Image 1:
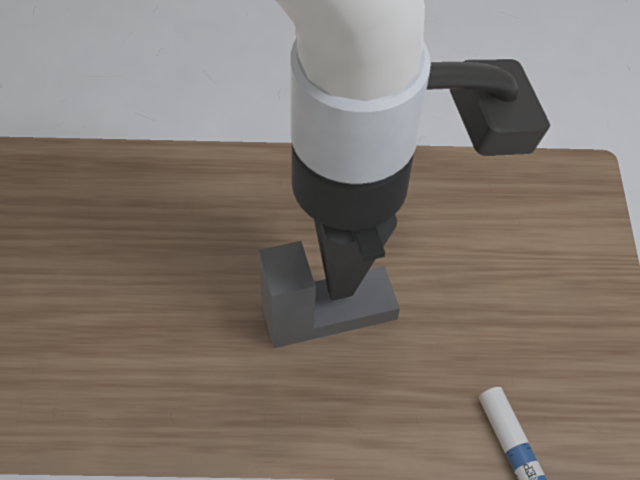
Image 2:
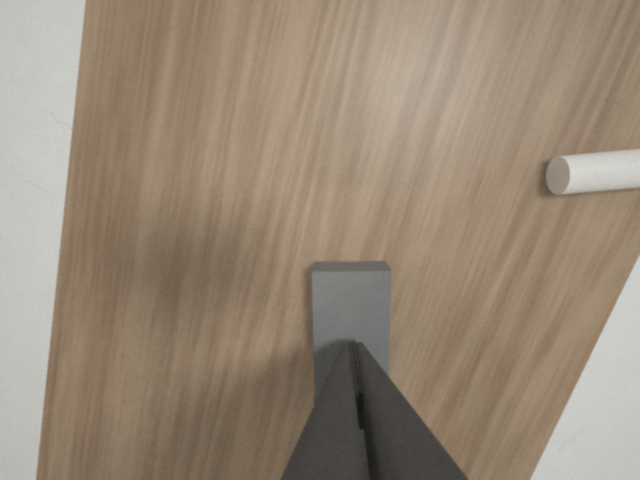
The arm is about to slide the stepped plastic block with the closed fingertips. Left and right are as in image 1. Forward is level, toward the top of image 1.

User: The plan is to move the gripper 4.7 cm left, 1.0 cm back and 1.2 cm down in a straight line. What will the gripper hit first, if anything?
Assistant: The stepped plastic block
